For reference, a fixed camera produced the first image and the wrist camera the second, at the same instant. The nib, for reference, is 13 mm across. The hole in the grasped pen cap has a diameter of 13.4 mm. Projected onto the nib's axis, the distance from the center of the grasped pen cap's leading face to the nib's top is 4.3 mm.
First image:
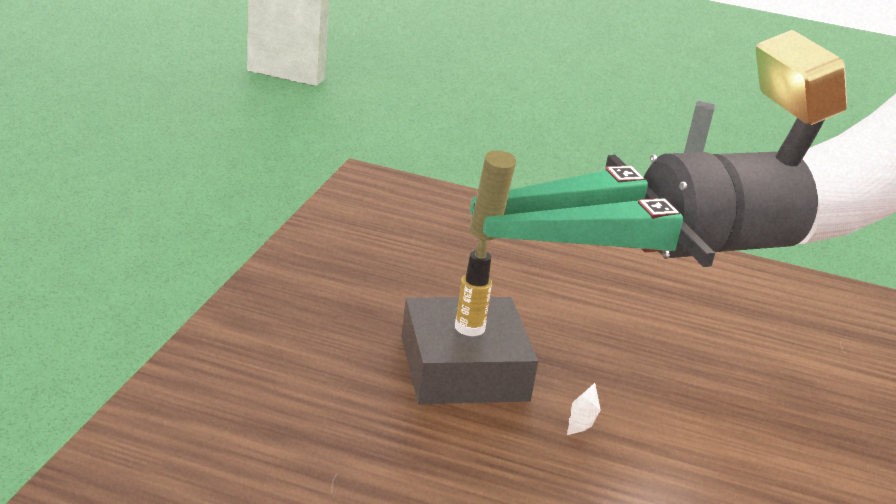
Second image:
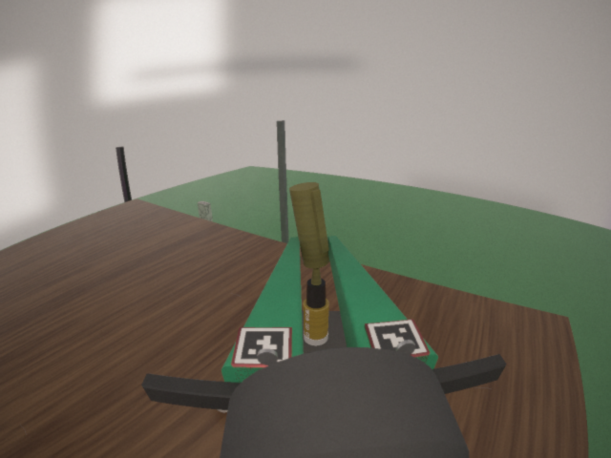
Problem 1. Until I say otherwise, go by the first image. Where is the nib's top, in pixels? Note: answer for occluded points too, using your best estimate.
(483, 238)

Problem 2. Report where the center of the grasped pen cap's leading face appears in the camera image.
(484, 231)

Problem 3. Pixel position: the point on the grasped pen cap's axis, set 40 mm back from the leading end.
(498, 169)

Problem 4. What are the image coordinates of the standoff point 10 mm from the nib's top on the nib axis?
(485, 222)

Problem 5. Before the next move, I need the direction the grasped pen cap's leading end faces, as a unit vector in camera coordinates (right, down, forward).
[-0.16, 0.78, 0.61]

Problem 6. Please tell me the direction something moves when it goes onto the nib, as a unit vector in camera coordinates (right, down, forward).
[-0.11, 0.86, 0.50]

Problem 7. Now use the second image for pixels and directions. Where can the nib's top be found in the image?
(316, 268)

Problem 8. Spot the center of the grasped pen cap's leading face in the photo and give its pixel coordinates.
(316, 261)

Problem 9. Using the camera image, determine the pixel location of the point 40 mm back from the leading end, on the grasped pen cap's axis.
(305, 198)

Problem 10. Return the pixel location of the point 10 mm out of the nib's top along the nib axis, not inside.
(316, 253)

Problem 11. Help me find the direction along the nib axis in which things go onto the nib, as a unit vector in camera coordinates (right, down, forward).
[0.01, 0.92, 0.38]

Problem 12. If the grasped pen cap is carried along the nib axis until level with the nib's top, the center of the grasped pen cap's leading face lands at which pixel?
(316, 268)

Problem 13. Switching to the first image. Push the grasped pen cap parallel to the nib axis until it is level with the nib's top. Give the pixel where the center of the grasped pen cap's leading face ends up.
(483, 238)

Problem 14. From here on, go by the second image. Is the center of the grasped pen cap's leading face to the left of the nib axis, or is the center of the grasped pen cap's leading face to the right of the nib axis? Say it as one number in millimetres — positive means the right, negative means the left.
0.1

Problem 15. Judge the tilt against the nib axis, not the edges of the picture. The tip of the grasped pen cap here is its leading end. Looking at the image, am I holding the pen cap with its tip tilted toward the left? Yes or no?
No

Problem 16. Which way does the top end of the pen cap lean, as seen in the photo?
Left

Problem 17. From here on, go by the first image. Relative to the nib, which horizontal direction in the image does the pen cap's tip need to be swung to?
Right

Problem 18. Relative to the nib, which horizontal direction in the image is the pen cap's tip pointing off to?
Left
